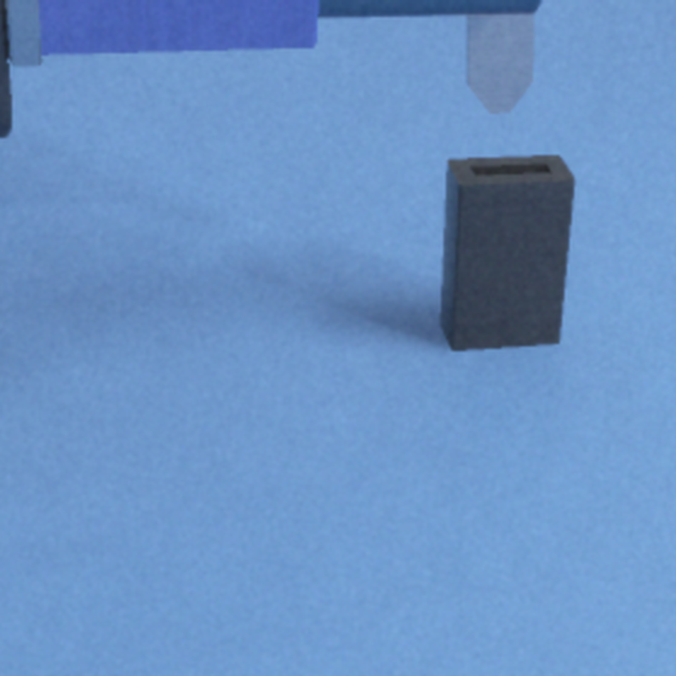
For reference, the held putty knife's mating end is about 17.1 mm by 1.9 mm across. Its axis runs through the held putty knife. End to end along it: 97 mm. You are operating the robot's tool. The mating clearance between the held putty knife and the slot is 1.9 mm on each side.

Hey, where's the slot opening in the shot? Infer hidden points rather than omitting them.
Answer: (511, 169)
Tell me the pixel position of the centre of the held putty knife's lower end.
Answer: (500, 112)
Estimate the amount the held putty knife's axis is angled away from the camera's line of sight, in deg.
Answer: 67
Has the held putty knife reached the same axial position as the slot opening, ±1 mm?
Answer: No
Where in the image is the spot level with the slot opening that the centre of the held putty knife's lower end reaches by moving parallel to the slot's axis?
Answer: (496, 161)
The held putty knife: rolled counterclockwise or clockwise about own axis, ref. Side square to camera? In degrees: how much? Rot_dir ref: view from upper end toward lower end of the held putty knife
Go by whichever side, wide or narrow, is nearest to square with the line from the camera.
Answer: 15 degrees counterclockwise
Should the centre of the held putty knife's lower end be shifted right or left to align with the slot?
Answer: Right
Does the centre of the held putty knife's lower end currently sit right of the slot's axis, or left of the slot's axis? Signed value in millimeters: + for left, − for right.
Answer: 3.8
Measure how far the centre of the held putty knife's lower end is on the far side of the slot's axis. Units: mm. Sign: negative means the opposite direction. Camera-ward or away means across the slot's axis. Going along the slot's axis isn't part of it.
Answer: 4.4
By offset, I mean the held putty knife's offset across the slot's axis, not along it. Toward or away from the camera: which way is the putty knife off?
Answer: Away from the camera
